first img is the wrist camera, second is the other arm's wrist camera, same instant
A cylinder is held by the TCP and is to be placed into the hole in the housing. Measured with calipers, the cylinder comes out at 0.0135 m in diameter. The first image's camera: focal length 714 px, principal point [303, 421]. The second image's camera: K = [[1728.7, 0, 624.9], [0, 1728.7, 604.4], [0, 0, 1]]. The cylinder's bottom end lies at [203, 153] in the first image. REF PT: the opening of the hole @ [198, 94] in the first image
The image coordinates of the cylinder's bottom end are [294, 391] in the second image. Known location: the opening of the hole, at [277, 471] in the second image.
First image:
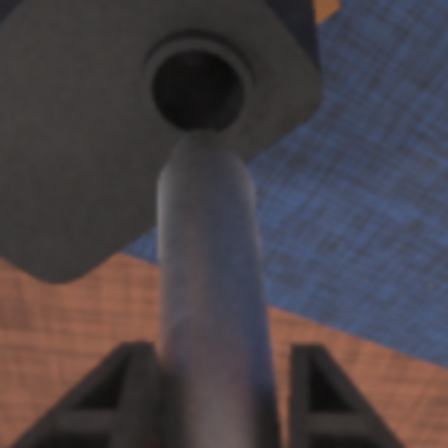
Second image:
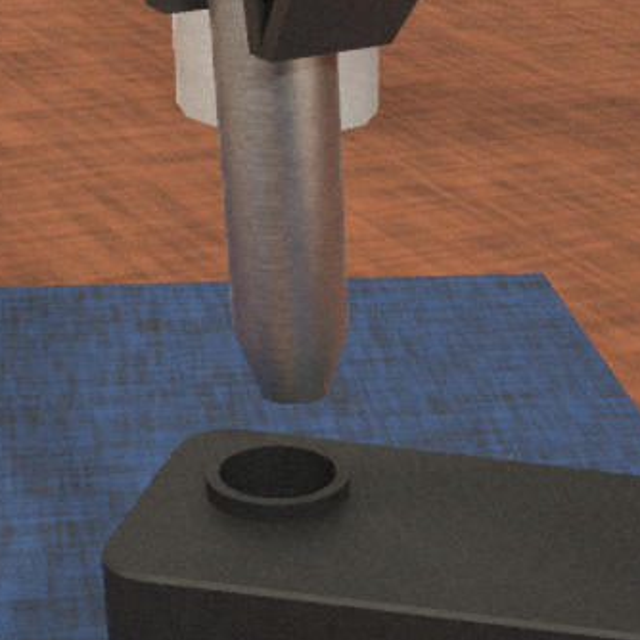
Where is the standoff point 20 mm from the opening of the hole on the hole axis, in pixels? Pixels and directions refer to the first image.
[193, 183]

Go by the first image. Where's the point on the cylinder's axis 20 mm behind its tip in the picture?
[210, 250]

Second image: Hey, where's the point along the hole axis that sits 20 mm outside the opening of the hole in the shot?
[274, 316]

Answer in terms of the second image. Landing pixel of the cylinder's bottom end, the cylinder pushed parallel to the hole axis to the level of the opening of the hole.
[296, 461]

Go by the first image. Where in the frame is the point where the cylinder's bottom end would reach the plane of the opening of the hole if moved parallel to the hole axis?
[205, 114]

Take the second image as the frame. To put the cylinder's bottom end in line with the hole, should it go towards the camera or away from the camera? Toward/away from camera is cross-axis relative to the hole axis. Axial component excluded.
Towards

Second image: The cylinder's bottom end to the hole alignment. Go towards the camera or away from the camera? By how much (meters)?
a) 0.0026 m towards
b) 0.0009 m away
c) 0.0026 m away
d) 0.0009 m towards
a

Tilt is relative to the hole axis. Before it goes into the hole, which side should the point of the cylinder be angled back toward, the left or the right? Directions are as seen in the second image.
It should be angled back toward the left.

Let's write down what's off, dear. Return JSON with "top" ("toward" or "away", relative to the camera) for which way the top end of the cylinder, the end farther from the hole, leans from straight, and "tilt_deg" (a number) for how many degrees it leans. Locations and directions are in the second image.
{"top": "away", "tilt_deg": 3}

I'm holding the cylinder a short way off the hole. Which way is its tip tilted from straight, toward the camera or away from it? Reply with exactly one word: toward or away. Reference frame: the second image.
toward

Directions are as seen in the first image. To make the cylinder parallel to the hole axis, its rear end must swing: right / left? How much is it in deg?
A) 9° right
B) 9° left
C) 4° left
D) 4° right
C
